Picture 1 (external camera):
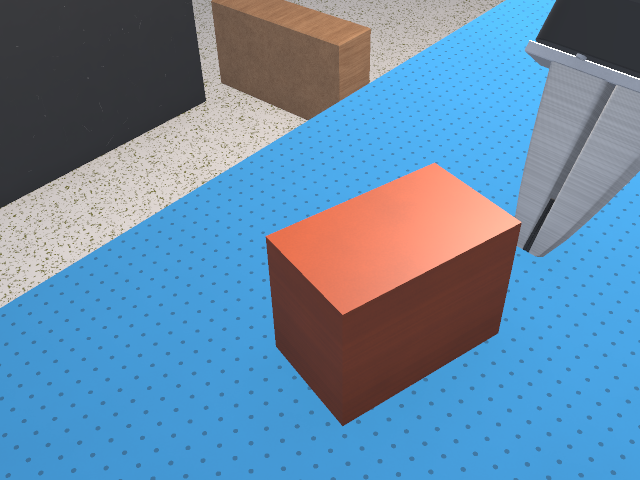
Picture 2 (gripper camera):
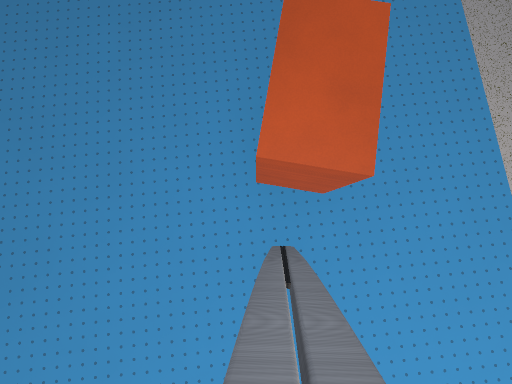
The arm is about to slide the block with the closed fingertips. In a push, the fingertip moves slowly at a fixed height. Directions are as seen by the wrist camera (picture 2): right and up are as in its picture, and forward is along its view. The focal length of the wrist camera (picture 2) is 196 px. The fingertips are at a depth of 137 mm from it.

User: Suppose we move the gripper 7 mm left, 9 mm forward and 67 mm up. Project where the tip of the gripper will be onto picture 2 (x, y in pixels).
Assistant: (271, 154)

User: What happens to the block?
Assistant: It slides, and turns clockwise by about 10° (seen from above).

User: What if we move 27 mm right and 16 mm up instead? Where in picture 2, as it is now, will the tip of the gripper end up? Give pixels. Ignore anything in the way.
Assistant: (321, 225)

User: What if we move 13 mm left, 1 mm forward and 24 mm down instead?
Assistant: (263, 282)

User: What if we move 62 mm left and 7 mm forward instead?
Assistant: (196, 245)

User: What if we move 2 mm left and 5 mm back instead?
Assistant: (279, 250)

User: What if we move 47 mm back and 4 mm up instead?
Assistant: (295, 267)
